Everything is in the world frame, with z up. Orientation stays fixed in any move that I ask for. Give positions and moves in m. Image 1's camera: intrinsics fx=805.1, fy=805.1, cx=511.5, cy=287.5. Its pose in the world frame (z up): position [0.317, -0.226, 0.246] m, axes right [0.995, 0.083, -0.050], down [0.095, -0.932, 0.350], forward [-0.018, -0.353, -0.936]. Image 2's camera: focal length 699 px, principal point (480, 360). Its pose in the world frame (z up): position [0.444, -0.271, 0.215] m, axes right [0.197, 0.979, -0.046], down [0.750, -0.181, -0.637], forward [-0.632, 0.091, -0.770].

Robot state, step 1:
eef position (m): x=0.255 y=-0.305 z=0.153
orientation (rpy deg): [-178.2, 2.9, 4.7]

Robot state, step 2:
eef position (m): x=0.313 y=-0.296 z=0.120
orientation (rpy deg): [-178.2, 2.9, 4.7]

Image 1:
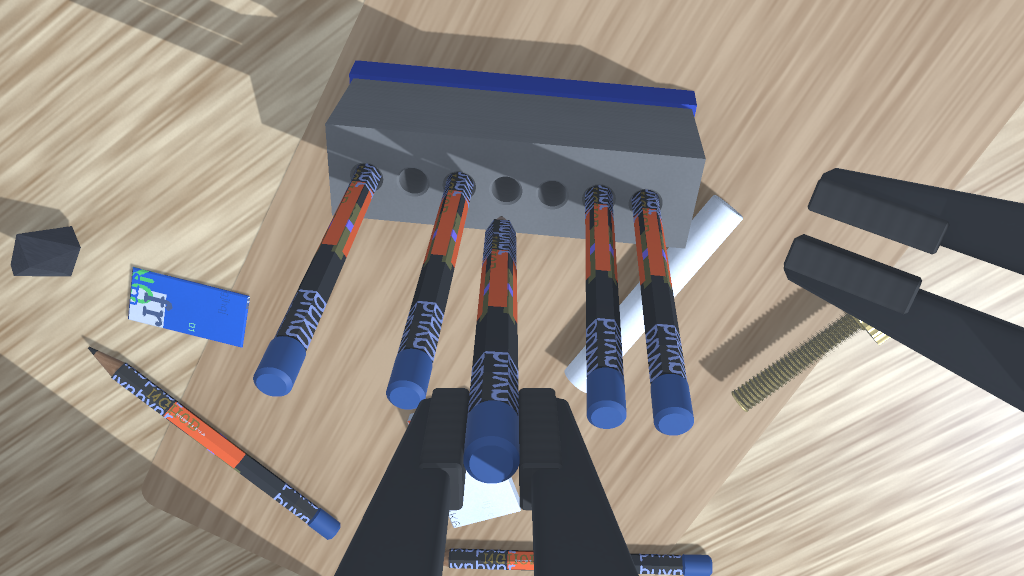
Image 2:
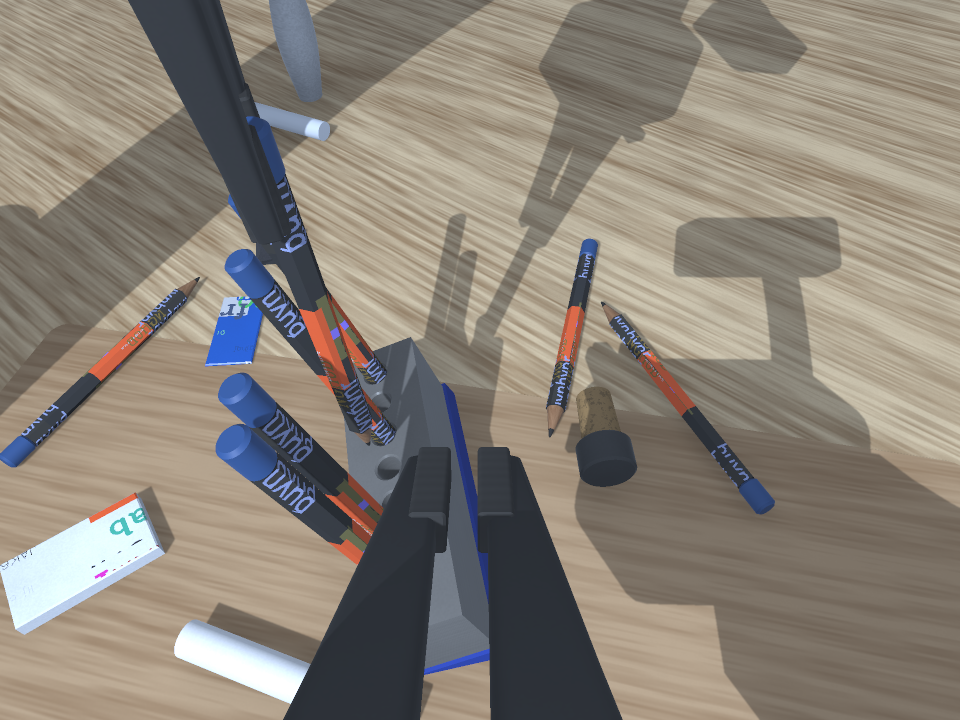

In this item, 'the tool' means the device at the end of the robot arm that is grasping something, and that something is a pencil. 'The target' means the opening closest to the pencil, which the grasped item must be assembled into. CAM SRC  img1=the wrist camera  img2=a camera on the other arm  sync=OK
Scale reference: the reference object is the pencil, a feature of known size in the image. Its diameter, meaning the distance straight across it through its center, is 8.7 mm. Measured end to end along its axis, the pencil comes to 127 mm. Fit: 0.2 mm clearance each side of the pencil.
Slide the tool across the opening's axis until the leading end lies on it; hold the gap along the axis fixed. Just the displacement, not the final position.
x=0.000 y=0.000 z=0.000
